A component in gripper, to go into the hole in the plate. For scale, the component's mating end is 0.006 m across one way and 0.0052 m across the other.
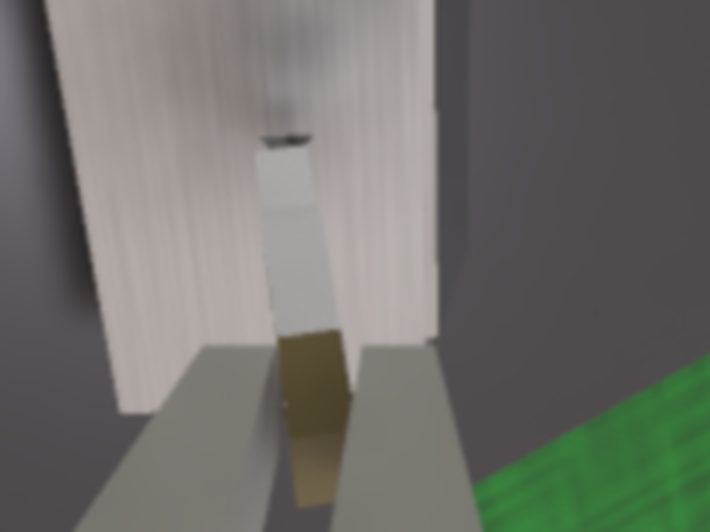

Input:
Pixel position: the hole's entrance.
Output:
(287, 148)
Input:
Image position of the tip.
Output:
(281, 159)
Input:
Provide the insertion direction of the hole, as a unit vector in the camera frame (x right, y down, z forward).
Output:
[-0.07, -0.54, 0.84]
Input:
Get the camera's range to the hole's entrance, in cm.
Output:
16.8 cm
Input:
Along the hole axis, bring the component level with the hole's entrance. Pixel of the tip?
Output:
(283, 137)
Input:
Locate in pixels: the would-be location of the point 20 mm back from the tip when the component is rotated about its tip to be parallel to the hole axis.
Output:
(271, 264)
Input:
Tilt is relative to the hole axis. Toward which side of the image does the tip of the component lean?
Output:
Left
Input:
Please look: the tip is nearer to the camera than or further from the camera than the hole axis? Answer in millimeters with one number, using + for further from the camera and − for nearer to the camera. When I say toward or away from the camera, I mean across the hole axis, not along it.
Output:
-1.6
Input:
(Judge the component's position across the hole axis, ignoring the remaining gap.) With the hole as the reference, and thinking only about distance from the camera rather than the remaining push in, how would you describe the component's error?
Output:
Closer to the camera than the target
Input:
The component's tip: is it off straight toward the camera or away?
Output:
Toward, by 7°.
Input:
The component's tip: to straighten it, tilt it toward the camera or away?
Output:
Away, by 7°.
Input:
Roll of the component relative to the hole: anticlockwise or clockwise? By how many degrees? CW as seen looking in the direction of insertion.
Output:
anticlockwise, 1°
